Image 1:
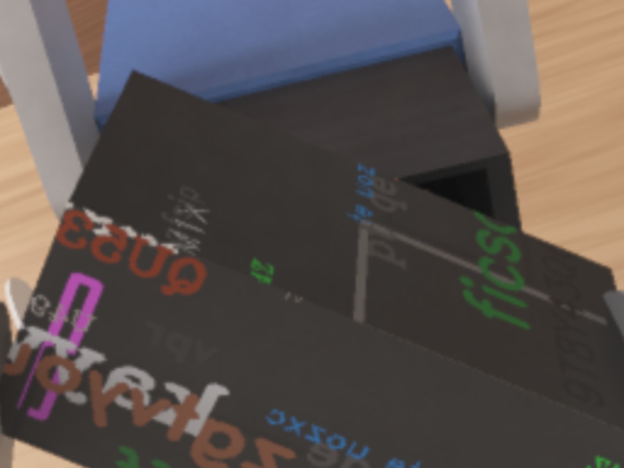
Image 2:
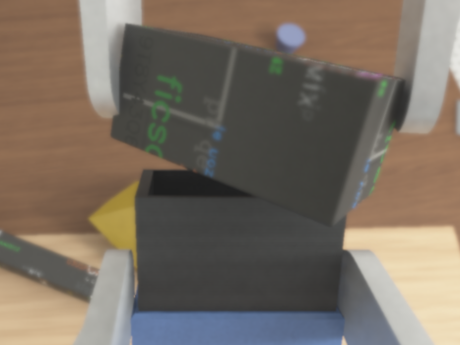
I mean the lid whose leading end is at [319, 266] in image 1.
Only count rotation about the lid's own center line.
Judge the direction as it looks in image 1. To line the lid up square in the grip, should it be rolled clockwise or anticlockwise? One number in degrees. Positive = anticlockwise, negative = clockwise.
+21
